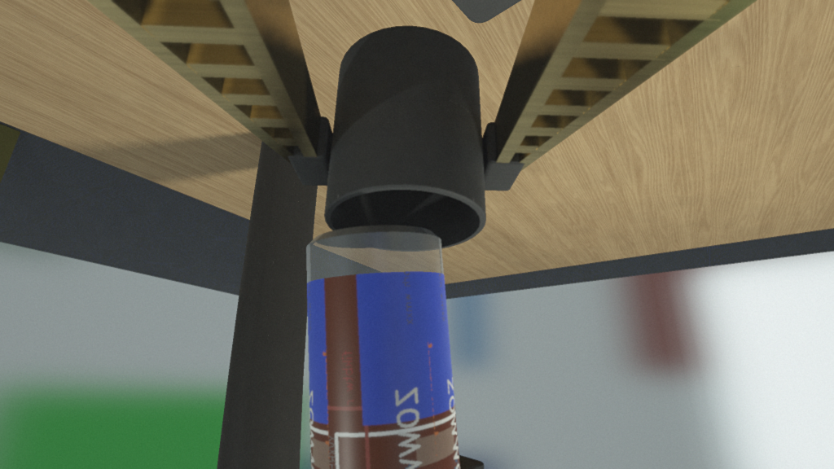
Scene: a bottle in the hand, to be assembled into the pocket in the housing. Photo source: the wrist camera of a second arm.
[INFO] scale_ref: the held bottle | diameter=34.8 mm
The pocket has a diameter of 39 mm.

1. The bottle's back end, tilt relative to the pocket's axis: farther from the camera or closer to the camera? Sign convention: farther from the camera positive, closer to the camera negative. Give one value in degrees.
11

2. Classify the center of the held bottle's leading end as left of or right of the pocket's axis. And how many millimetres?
left, 8.0 mm

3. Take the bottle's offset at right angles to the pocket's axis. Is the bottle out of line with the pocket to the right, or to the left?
left

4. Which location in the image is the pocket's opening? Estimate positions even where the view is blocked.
(405,224)

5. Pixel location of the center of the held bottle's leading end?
(374,238)

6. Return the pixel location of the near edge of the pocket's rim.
(409,189)

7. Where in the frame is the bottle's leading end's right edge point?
(432,234)

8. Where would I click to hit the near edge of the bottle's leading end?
(373,225)

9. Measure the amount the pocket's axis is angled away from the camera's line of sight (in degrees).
66 deg

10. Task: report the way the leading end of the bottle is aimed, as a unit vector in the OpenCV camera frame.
[-0.07, -0.98, 0.19]

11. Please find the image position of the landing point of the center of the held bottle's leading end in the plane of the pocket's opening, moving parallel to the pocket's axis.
(375,226)

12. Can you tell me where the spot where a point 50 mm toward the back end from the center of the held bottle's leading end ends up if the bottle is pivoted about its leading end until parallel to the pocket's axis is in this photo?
(362,449)
